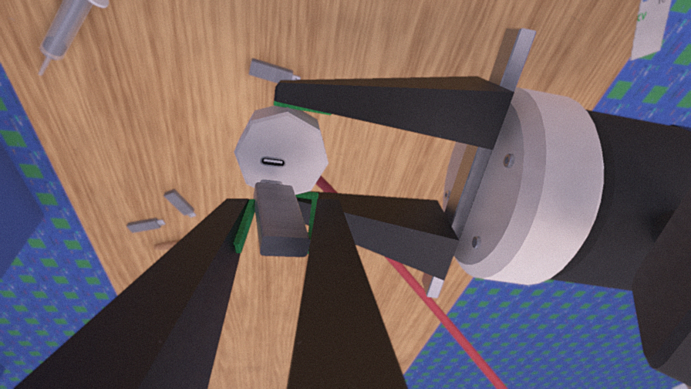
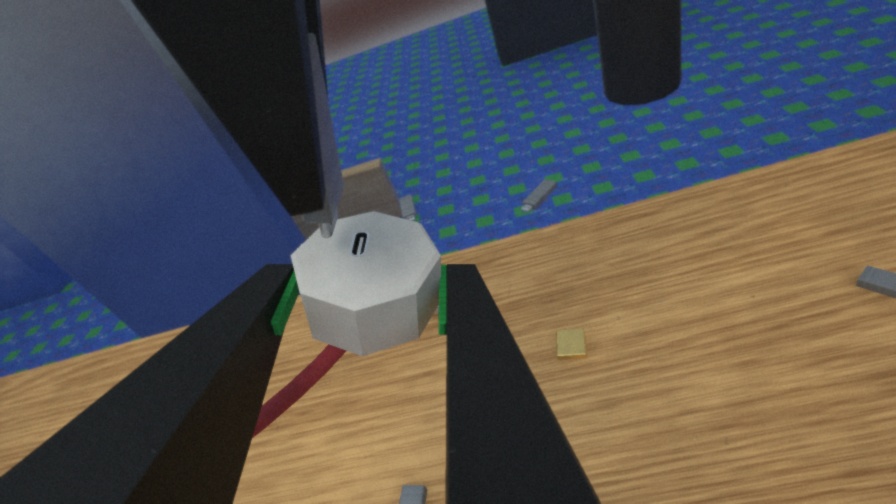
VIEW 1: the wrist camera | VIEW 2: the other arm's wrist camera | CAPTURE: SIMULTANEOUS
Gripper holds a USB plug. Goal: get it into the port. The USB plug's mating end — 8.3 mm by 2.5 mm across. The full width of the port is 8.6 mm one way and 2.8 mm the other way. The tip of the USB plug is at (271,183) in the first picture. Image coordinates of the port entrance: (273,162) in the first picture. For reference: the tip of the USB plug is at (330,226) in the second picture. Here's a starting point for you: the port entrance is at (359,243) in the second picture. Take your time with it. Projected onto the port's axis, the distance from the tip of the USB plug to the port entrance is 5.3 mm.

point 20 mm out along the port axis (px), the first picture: (270,184)
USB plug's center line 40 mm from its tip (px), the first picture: (284,244)
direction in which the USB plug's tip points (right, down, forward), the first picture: [-0.27, -0.45, 0.85]
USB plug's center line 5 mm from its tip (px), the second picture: (326,210)
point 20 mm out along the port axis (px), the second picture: (348,169)
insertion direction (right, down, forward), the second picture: [0.00, 0.76, 0.64]
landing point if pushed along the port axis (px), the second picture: (333,243)
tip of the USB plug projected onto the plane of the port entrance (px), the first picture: (272,177)
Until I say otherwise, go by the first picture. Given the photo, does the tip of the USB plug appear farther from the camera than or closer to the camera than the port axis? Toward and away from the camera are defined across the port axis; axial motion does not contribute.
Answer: farther
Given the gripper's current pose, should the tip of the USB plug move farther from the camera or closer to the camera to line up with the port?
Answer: closer
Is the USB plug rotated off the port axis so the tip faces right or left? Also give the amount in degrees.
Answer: left, 8 degrees
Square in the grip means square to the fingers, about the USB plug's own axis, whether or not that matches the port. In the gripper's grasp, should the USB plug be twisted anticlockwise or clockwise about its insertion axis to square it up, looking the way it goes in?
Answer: Anticlockwise
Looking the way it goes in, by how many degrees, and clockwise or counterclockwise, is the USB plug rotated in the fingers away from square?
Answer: It's rotated 13° clockwise away from square.
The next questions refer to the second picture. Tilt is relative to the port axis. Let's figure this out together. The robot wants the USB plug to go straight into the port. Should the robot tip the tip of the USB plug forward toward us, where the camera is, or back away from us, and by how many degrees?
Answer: Forward toward us, 8 degrees.
